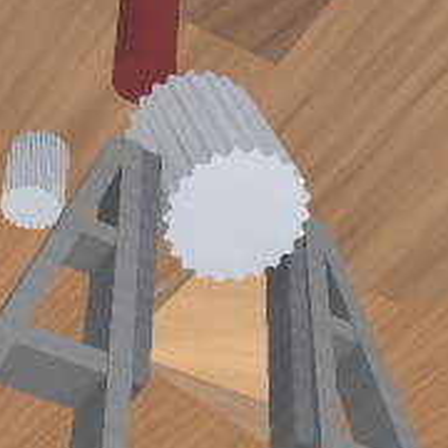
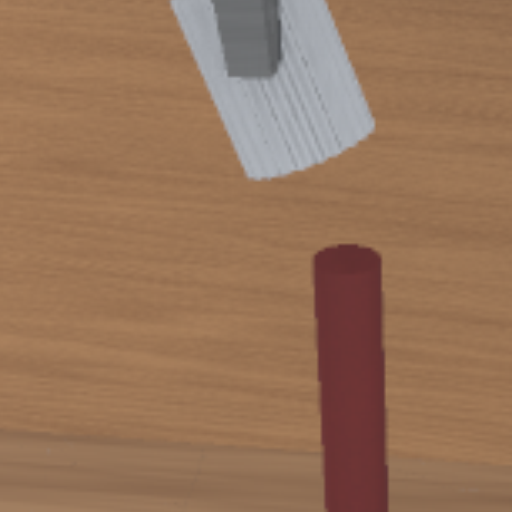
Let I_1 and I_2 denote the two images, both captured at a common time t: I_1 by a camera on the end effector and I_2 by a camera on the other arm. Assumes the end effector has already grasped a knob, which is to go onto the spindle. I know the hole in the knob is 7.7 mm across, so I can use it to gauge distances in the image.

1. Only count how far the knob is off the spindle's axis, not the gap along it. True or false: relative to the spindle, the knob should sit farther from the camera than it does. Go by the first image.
True
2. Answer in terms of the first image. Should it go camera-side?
No.
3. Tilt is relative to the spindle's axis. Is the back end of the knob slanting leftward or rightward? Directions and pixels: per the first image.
It slants rightward.
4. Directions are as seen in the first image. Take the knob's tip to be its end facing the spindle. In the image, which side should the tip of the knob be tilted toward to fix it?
Right
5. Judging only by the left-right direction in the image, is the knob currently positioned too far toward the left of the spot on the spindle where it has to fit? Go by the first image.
No
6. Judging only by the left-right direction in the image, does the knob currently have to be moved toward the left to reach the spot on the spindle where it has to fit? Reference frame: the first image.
Yes
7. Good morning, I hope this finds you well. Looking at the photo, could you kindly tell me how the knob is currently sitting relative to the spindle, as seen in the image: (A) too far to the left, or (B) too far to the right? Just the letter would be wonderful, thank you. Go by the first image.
B
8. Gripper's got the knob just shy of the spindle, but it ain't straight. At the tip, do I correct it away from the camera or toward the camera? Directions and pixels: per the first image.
Toward
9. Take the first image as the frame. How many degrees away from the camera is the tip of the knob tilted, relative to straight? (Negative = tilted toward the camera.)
17°
